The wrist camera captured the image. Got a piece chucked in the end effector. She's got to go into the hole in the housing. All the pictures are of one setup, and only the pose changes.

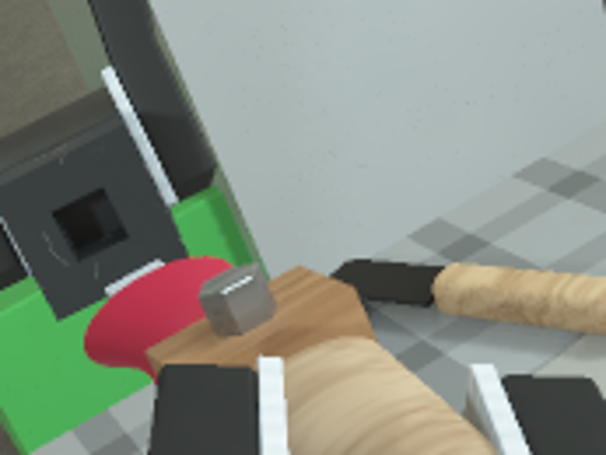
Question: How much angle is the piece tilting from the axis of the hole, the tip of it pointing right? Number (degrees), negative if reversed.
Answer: -12

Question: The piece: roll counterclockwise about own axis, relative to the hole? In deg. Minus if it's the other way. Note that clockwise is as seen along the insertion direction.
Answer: -1

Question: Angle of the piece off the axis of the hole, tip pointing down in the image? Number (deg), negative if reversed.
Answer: +5
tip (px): [143, 300]
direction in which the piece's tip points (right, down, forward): [-0.32, -0.22, 0.92]

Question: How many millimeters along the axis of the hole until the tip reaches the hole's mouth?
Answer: Unclear when looking along the axis: roughly 25 to 43 mm. A look from the side would help.

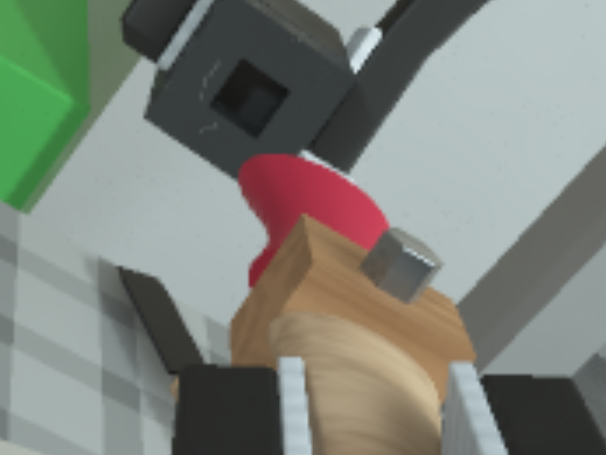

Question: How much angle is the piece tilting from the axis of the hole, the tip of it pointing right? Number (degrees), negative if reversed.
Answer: -2

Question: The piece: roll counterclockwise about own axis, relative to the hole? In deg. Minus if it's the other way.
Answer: +3

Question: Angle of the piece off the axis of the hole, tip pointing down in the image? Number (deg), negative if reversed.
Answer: -3
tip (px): [311, 188]
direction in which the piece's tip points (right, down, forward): [-0.01, -0.44, 0.90]

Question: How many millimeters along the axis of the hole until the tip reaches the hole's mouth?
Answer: Unclear when looking along the axis: roughly 23 to 40 mm. A look from the side would help.

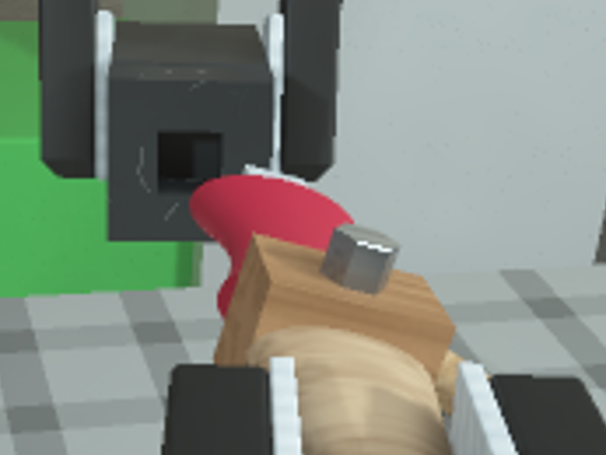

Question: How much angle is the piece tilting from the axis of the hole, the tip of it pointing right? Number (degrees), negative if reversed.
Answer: -4

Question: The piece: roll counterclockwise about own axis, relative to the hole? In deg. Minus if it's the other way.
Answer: -15

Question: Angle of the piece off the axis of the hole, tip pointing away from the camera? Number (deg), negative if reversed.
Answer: -2
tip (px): [265, 199]
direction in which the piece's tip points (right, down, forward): [-0.10, -0.41, 0.90]

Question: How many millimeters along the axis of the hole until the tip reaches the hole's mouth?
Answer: Unclear when looking along the axis: roughly 10 to 26 mm. A look from the side would help.

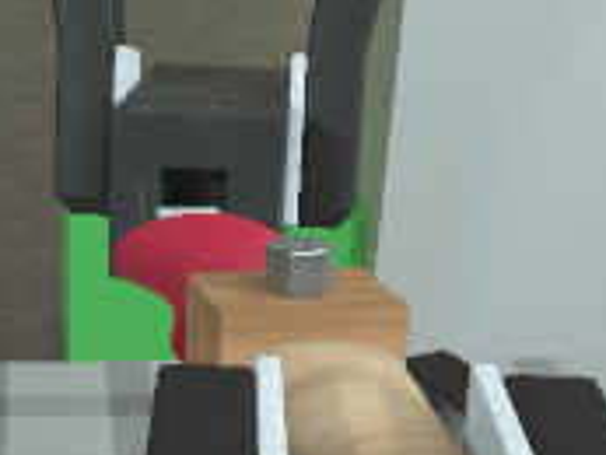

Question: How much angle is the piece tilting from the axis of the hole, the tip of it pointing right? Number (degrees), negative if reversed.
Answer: -20

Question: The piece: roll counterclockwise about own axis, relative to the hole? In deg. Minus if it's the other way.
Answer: 0

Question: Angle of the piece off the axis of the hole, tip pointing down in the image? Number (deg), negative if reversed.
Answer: 0
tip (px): [183, 237]
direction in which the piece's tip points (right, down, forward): [-0.24, -0.34, 0.91]

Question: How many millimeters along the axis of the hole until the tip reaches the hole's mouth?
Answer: Unclear when looking along the axis: roughly 5 to 20 mm. A look from the side would help.

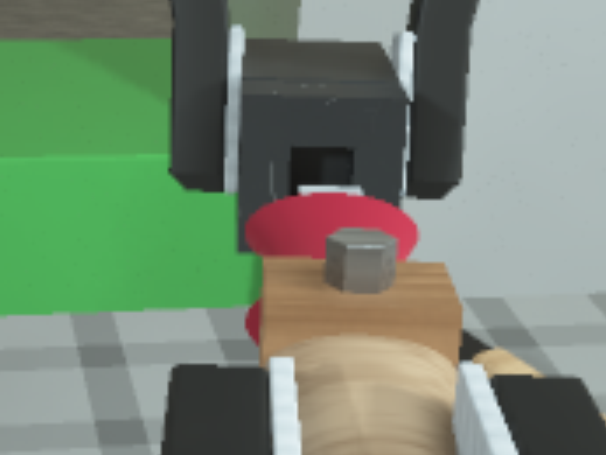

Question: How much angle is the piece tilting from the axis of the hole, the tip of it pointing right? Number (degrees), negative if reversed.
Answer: 0

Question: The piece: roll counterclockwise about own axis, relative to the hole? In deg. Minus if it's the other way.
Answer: 0

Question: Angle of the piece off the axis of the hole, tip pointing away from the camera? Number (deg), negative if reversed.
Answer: 0
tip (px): [327, 214]
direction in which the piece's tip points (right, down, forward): [0.02, -0.39, 0.92]
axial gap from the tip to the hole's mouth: 13.1 mm

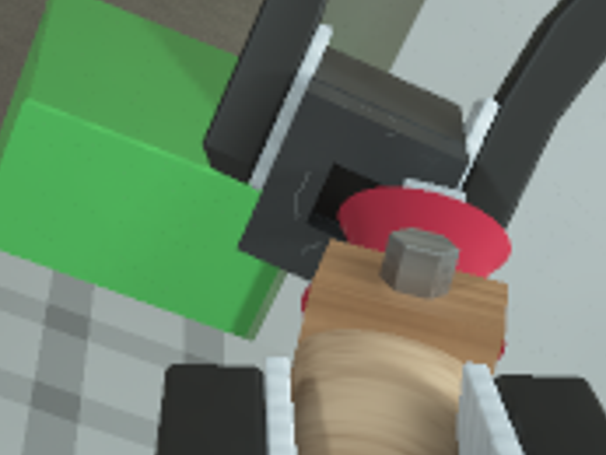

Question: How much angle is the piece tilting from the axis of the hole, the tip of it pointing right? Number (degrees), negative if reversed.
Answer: +4

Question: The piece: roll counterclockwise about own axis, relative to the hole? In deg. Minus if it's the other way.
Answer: +11

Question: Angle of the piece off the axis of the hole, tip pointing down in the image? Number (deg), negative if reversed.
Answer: -3
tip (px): [428, 213]
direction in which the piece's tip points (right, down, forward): [0.20, -0.39, 0.90]

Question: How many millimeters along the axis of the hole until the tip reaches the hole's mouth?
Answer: Unclear when looking along the axis: roughly 0 to 14 mm. A look from the side would help.

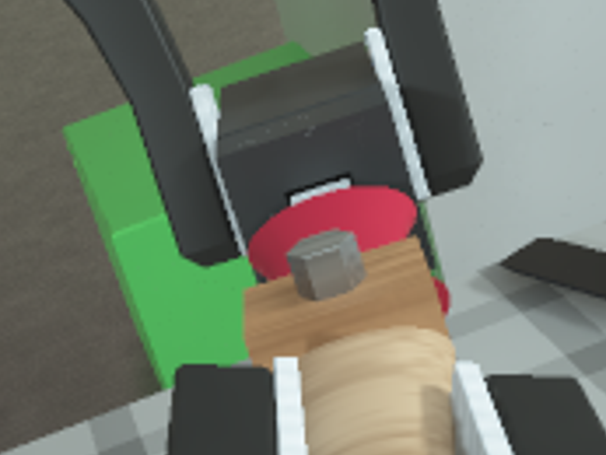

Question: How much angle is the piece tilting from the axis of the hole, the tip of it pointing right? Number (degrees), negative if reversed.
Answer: 0

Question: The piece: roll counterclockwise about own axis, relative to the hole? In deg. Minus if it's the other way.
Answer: 0

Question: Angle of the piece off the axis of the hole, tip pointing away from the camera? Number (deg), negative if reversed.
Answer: 0
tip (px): [327, 214]
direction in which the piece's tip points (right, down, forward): [0.02, -0.39, 0.92]
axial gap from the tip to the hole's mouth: 0.2 mm
